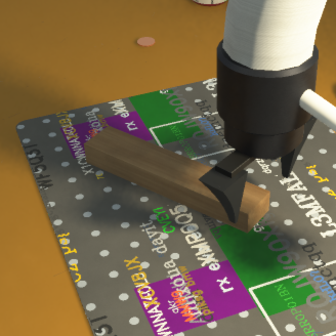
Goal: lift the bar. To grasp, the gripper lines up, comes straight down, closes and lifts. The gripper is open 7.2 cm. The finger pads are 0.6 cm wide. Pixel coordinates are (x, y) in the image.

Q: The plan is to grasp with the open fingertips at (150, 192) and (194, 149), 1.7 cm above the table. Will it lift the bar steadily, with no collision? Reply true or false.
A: true
